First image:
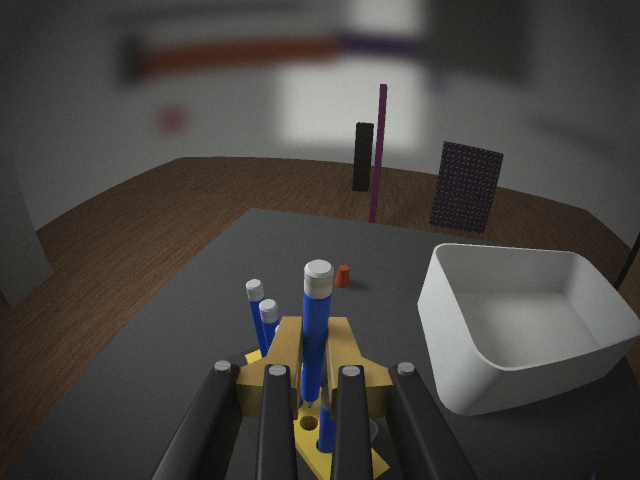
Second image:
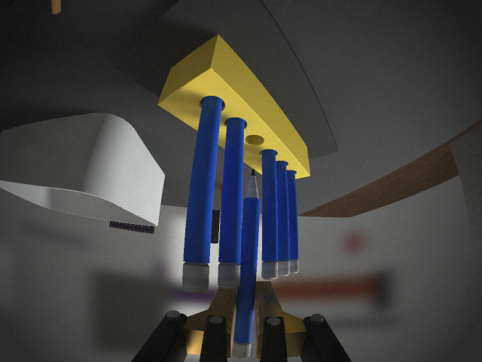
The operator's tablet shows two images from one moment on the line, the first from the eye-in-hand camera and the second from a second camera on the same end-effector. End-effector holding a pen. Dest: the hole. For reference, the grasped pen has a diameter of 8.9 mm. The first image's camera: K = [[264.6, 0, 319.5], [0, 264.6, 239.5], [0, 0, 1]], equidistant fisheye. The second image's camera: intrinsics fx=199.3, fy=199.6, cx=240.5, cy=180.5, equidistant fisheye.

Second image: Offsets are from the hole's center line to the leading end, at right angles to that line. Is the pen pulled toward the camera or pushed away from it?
pushed

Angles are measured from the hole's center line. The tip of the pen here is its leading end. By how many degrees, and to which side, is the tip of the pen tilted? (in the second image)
2° to the right
